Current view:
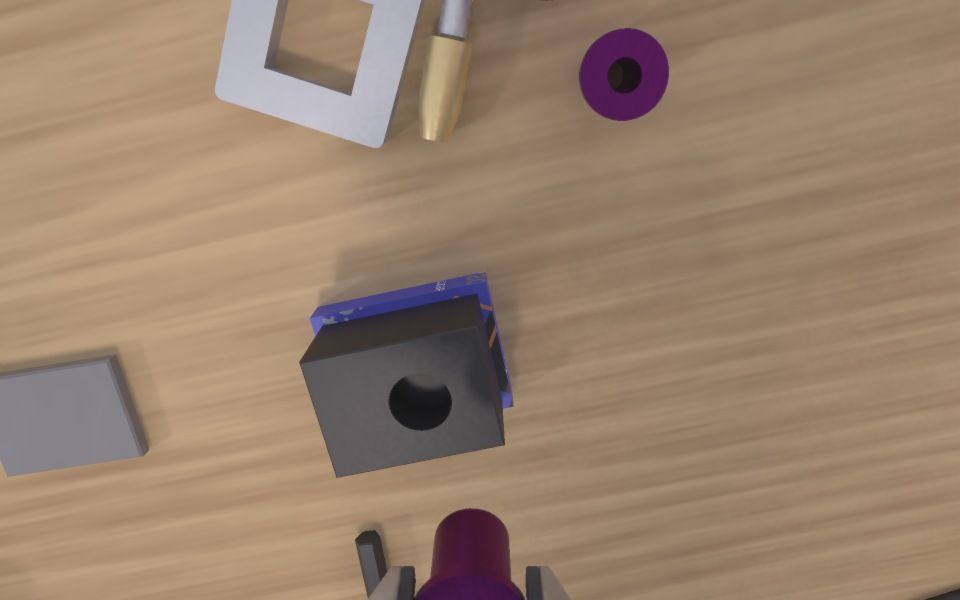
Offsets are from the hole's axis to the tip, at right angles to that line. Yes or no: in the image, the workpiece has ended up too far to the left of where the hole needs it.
No

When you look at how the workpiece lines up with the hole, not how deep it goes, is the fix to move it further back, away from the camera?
No
